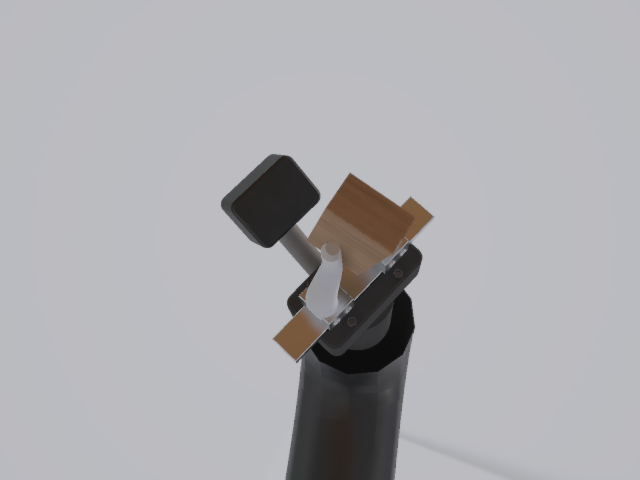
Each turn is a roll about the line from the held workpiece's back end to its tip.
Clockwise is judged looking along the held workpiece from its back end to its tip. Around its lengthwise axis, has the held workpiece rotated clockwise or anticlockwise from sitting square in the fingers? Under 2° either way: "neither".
clockwise
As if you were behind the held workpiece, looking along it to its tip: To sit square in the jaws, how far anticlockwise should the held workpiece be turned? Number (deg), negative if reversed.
10
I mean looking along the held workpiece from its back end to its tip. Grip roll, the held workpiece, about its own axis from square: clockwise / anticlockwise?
clockwise
